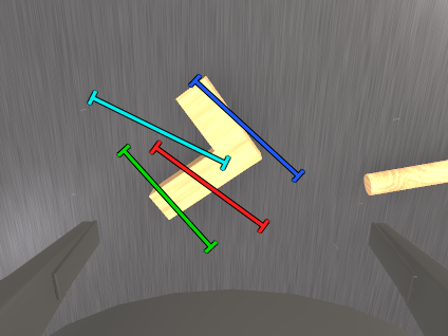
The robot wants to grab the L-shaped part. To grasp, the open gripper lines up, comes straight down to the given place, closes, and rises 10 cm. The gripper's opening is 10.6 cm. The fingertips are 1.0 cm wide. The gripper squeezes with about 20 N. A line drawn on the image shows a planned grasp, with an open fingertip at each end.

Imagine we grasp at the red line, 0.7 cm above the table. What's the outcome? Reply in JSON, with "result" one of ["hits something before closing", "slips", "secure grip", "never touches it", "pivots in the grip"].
{"result": "secure grip"}
